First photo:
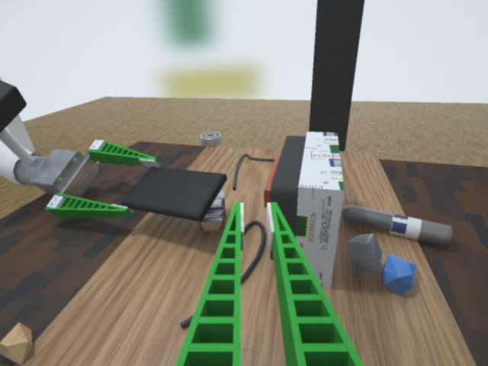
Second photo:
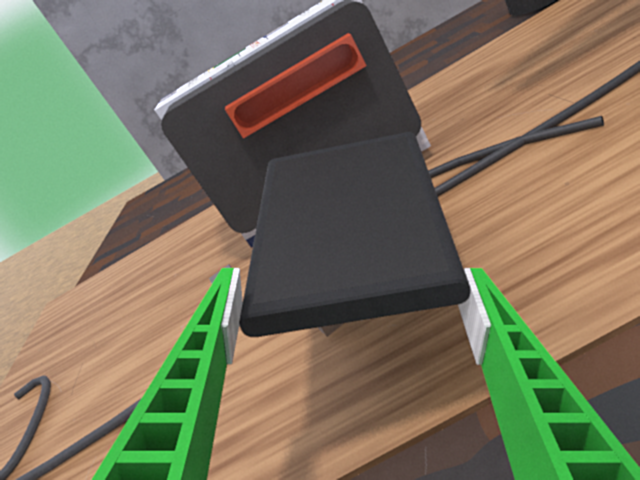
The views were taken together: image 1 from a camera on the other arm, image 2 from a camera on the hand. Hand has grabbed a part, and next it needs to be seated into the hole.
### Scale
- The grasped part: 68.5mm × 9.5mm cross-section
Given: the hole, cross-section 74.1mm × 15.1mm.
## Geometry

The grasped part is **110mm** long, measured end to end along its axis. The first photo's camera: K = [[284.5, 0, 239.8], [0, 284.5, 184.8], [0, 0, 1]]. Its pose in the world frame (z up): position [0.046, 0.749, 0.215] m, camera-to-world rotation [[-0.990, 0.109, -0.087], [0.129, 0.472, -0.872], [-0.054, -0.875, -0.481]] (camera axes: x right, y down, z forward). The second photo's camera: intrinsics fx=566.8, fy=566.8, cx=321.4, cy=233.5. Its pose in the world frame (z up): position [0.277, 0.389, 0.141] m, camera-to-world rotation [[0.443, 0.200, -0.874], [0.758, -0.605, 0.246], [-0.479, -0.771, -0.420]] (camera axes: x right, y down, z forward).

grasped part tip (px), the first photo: [214, 196]
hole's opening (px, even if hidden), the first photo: [270, 179]
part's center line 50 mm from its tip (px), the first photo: [177, 191]
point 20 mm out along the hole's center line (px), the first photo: [251, 177]
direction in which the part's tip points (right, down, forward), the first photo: [0.90, 0.11, -0.42]
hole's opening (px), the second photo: [295, 87]
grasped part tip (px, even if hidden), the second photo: [341, 154]
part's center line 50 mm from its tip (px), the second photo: [345, 209]
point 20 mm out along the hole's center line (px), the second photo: [299, 94]
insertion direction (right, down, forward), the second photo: [-0.13, -0.41, 0.90]
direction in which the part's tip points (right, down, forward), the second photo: [0.00, -0.54, 0.84]
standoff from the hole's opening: 61.2 mm
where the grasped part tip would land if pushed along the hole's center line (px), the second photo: [323, 122]
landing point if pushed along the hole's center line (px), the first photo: [270, 201]
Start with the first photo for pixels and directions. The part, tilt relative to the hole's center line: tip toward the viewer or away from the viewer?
toward
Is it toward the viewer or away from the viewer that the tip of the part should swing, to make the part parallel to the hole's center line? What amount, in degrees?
away, 11°
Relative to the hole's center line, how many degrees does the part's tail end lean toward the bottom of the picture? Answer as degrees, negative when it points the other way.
-2
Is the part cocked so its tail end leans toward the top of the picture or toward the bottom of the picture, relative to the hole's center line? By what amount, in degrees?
up, 2°
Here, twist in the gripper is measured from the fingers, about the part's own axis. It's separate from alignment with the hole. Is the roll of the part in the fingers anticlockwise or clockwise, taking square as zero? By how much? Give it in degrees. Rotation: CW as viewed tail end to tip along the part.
anticlockwise, 12°
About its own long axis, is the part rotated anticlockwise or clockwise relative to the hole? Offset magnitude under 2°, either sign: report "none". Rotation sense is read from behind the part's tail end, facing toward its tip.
clockwise
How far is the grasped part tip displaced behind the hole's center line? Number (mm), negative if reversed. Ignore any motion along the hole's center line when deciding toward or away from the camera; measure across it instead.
9.0
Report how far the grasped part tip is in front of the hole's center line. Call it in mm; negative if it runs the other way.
-9.0
